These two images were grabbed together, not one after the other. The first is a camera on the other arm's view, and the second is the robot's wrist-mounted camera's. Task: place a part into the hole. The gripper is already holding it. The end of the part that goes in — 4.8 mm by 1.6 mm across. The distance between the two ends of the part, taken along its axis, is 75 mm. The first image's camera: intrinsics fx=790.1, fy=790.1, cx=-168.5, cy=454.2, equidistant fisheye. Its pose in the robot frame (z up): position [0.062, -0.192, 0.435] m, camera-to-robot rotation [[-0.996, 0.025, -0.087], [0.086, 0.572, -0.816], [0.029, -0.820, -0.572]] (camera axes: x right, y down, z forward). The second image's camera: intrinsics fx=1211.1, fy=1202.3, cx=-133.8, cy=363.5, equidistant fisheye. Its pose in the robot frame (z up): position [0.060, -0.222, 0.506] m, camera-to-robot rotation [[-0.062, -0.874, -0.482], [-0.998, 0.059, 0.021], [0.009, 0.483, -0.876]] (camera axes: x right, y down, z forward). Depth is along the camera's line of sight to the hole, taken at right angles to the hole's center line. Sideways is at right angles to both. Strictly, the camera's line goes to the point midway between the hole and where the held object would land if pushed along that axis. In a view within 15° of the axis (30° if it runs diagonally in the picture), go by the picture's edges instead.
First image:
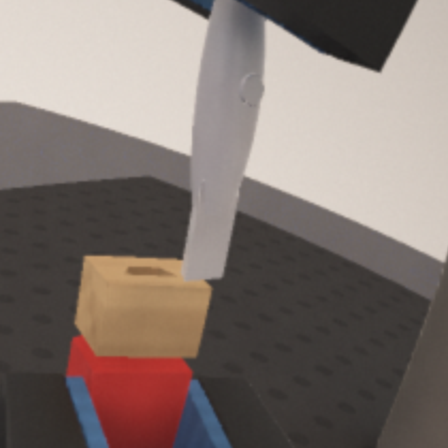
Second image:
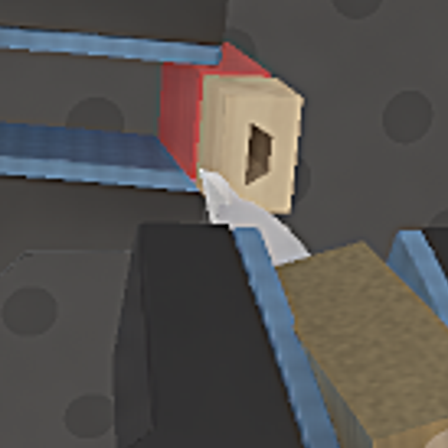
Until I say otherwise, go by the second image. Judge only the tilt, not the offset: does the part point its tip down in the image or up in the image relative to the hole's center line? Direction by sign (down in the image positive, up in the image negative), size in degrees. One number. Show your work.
Tip at [213, 192]
30 mm back along its center line: [336, 347]
If it were straight, that would be at [336, 347]
The difference has a component of 0.0 px up in the image
At about 14.54 px/mm, that's 0.0 / 14.54 = 0.0 mm
Its tail end leans asin(0.0 / 30) = 0° that way
So: 0
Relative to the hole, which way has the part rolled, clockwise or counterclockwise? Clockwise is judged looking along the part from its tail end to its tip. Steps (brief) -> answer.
Across its tip, its midline runs from [204, 194] to [222, 189]
Matched to the hole, that would run from [204, 192] to [222, 192]
So it's rolled about 16° counterclockwise
So: counterclockwise
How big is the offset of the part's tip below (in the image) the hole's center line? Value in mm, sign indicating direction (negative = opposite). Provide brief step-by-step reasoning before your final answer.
Tip at [213, 192], hole at [259, 154]
Gap along the axis ≈ 1.4 mm
Pushed straight in, it lands at [209, 186]
Its miss has a component of 33.6 px down in the image
Scale that way ≈ 11.11 px/mm
Offset = 33.6 / 11.11 = 3.0 mm
So: 3.0
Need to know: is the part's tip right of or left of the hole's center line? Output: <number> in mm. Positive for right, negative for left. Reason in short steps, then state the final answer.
Tip at [213, 192], hole at [259, 154]
Gap along the axis ≈ 1.4 mm
Pushed straight in, it lands at [209, 186]
Its miss has a component of 46.6 px left
Scale that way ≈ 11.03 px/mm
Offset = 46.6 / 11.03 = 4.2 mm
So: -4.2
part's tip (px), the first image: [197, 276]
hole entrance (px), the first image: [148, 271]
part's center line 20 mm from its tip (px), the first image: [234, 53]
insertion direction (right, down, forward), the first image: [0.01, 0.82, 0.58]
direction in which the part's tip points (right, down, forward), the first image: [0.01, 0.82, 0.58]
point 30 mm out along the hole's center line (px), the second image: [396, 295]
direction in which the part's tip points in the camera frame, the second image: [0.00, -0.45, 0.89]
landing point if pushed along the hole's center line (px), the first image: [194, 291]
